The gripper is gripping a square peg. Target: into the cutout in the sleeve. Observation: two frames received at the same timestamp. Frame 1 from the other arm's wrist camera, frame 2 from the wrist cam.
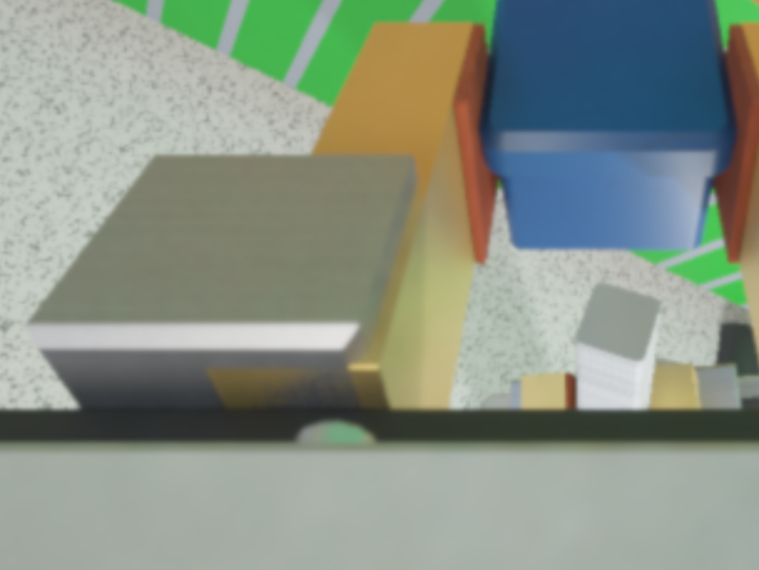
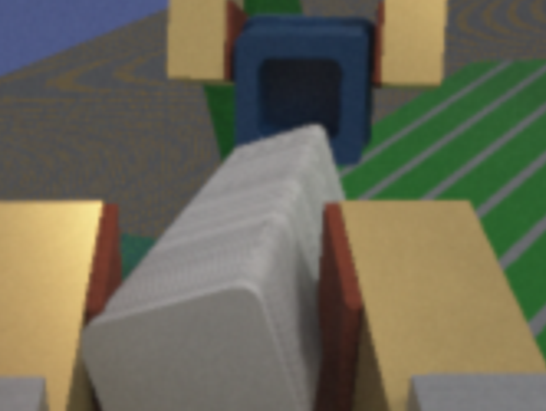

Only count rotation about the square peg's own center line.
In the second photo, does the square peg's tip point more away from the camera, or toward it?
Away
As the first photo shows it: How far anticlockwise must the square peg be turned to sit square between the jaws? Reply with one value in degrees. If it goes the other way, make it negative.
18
